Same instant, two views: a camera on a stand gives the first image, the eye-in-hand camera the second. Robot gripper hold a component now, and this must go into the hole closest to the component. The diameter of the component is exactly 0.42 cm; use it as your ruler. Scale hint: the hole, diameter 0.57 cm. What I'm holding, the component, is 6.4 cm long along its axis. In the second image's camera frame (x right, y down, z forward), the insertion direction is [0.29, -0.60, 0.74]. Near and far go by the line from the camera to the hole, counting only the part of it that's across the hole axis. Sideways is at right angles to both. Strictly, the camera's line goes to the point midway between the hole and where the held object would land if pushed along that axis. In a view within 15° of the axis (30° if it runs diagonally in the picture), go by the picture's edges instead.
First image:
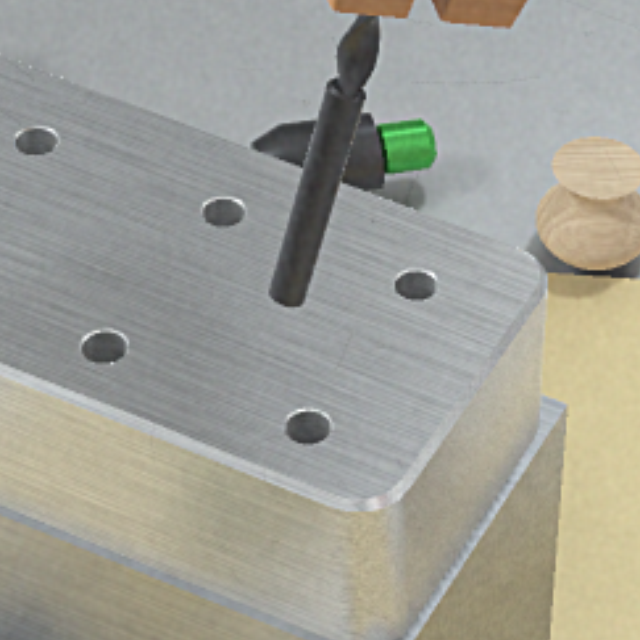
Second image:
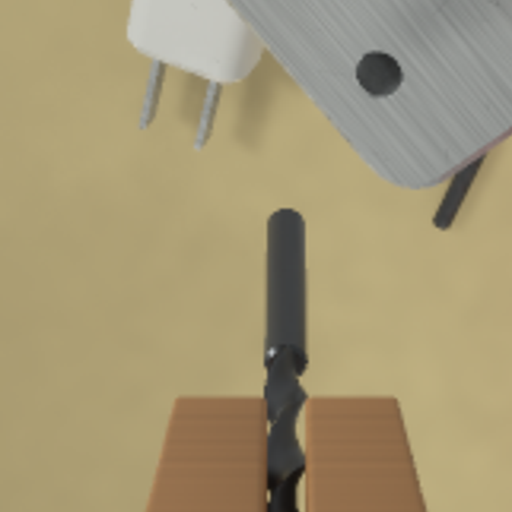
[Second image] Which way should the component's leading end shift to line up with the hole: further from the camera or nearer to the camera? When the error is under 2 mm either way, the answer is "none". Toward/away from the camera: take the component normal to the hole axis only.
nearer
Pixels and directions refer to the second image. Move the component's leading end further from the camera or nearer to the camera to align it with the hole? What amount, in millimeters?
6.2 mm nearer
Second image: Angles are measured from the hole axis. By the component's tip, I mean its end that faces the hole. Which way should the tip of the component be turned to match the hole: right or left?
Right
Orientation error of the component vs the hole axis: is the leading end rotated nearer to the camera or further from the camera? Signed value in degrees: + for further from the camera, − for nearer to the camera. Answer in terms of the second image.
9
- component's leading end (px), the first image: x=286, y=298
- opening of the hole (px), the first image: x=308, y=426
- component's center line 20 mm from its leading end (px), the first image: x=327, y=154
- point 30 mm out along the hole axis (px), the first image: x=295, y=249
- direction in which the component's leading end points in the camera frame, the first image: [-0.37, 0.66, 0.65]
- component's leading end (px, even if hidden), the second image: x=286, y=224
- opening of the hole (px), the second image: x=378, y=75
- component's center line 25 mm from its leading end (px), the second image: x=286, y=344
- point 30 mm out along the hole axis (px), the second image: x=306, y=190
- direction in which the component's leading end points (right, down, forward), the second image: [0.00, -0.61, 0.79]
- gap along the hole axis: 28.2 mm
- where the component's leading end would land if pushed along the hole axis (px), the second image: x=354, y=114
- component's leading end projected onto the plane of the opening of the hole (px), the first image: x=299, y=462
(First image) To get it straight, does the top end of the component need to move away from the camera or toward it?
Toward
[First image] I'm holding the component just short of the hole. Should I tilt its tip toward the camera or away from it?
Away from the camera.
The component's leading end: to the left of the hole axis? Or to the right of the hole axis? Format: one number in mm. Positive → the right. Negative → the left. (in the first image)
-1.4
